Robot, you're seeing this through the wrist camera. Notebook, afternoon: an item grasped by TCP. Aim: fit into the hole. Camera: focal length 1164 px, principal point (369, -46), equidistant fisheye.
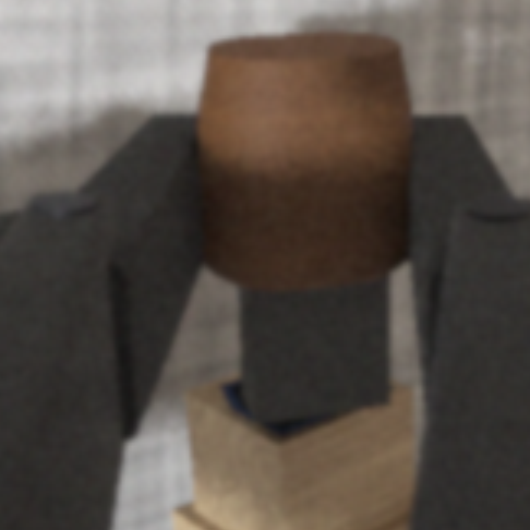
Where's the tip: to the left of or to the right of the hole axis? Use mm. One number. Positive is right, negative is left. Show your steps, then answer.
Tip at (309, 391), hole at (298, 391)
Gap along the axis ≈ 3.2 mm
Pushed straight in, it lands at (310, 417)
Its miss has a component of 10.9 px right
Scale that way ≈ 9.22 px/mm
Offset = 10.9 / 9.22 = 1.2 mm
Final answer: +1.2
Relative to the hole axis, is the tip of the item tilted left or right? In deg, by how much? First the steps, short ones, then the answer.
Tip at (309, 391)
30 mm back along its center line: (305, 117)
If it were straight, that would be at (299, 116)
The difference has a component of 5.6 px right
At about 10.2 px/mm, that's 5.6 / 10.2 = 0.5 mm
Its back end leans asin(0.5 / 30) = 1° that way, so its tip points left
Final answer: Left, 1 degree
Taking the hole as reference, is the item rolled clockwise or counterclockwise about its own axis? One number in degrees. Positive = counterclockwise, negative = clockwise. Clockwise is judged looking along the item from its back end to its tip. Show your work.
Across its tip, its midline runs from (244, 399) to (373, 382)
Matched to the hole, that would run from (256, 411) to (358, 371)
So it's rolled about 25° clockwise
Final answer: -25
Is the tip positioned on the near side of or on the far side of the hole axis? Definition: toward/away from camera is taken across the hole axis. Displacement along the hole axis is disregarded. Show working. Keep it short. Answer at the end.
Tip at (309, 391), hole at (298, 391)
Gap along the axis ≈ 3.2 mm
Pushed straight in, it lands at (310, 417)
Its miss has a component of 26.9 px to the near side
Scale that way ≈ 4.11 px/mm
Offset = 26.9 / 4.11 = 6.5 mm
Final answer: Near side
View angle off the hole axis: 64 degrees
